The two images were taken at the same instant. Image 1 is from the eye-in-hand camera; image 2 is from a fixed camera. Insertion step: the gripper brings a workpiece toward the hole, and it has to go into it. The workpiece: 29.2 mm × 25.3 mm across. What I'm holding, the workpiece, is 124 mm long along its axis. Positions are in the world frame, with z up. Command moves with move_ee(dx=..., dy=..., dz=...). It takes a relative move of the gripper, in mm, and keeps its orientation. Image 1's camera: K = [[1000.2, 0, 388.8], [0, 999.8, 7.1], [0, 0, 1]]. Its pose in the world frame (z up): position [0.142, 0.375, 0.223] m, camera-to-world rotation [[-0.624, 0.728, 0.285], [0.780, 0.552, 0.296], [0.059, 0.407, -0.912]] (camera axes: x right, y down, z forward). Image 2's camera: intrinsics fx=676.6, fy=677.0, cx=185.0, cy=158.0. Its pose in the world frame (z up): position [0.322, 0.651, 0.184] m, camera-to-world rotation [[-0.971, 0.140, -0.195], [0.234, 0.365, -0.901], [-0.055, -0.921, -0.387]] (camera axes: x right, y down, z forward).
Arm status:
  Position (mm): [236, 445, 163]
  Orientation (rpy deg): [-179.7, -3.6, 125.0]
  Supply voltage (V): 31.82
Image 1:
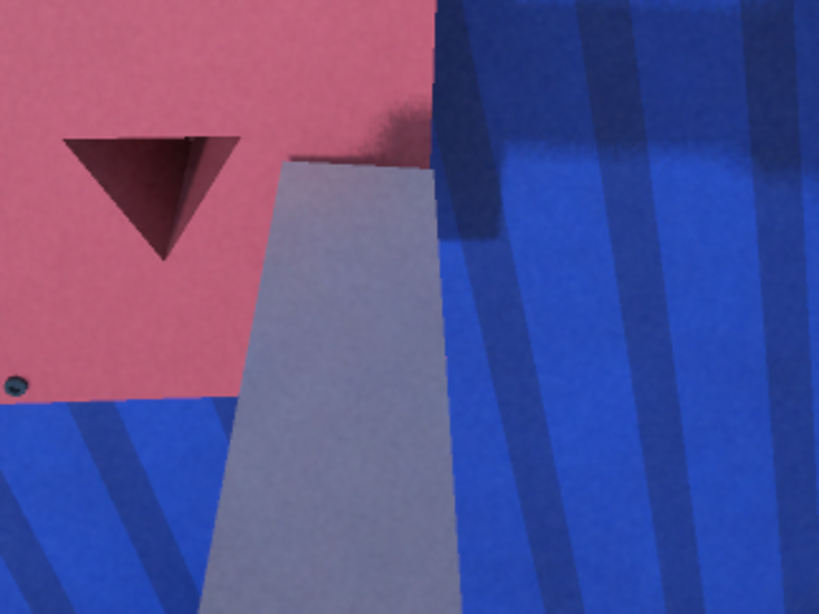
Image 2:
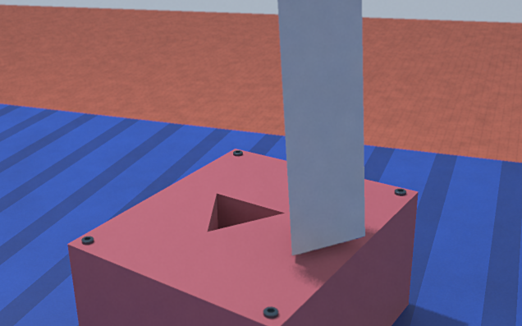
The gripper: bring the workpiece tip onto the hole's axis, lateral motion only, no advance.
move_ee(dx=21, dy=-33, dz=0)
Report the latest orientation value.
[-179.7, -3.6, 125.0]
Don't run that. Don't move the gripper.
move_ee(dx=0, dy=0, dz=0)
